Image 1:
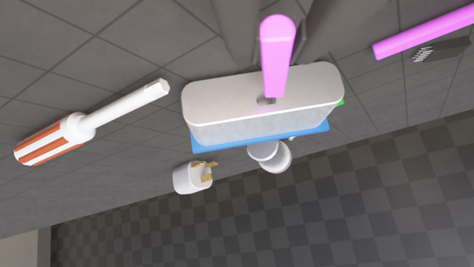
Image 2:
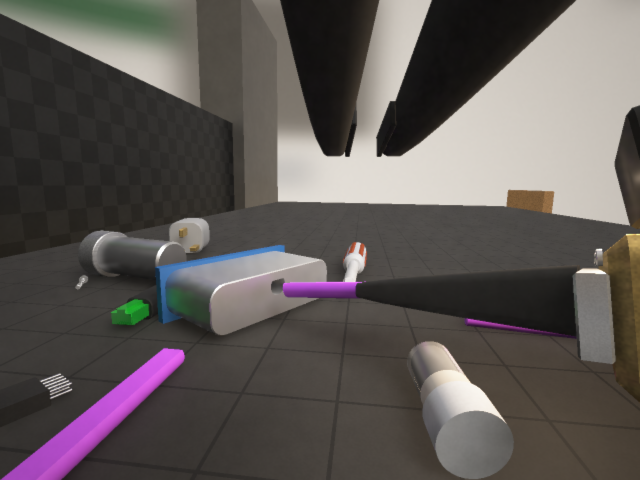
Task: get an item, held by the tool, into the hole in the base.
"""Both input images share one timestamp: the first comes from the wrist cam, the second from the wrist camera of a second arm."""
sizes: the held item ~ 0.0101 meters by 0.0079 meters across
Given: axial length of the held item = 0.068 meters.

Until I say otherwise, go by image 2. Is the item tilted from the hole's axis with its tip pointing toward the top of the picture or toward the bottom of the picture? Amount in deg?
down, 12°
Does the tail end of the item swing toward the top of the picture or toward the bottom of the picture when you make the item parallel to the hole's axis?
down
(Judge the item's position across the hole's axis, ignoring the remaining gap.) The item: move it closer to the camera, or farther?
Farther
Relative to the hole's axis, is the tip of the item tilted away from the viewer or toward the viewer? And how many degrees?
toward, 4°
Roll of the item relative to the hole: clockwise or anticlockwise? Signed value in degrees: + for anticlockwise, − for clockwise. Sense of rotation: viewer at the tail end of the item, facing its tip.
-10
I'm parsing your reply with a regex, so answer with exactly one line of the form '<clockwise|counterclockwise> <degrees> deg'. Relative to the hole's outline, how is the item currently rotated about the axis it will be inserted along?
clockwise 10 deg
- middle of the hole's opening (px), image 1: (266, 99)
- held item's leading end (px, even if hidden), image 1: (273, 92)
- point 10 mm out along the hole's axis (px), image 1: (268, 91)
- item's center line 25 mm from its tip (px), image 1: (274, 77)
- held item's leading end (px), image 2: (287, 288)
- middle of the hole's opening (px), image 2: (278, 285)
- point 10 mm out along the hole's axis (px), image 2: (290, 288)
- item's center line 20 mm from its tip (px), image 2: (318, 288)
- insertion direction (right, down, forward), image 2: [-0.78, -0.11, 0.62]
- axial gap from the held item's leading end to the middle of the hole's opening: 10.3 mm
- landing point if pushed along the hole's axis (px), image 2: (274, 284)
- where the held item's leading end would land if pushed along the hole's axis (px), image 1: (271, 100)
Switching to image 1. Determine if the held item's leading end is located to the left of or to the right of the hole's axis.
right
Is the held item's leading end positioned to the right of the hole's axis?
yes
